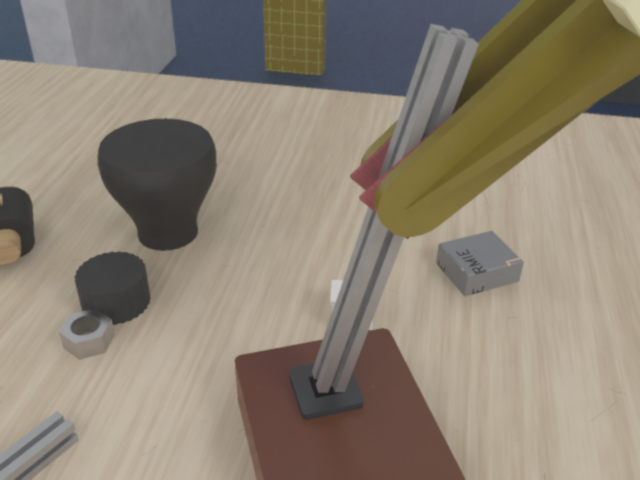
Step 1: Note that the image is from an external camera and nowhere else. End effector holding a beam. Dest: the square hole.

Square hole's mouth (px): (325, 384)
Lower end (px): (328, 381)
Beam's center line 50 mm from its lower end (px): (367, 274)
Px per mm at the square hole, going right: 2.7
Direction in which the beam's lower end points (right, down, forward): [-0.25, 0.81, 0.53]
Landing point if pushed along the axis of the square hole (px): (327, 393)
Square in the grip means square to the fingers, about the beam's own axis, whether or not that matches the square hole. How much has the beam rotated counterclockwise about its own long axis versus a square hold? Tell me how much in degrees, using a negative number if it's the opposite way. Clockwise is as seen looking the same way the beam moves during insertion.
3
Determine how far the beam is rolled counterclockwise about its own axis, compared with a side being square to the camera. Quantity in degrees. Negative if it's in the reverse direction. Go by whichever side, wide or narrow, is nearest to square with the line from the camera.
29
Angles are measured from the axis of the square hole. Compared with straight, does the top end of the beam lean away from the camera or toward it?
away
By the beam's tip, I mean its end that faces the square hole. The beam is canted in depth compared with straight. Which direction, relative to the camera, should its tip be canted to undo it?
Away from the camera
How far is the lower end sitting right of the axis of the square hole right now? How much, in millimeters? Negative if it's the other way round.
1
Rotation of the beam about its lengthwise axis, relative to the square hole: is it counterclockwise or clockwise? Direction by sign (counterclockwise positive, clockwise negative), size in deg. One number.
-2
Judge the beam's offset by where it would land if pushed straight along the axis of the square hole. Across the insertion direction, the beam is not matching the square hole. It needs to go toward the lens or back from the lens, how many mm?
Back from the lens, 4 mm.
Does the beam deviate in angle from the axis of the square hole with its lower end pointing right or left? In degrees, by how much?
Left, 13°
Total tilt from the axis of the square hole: 14°
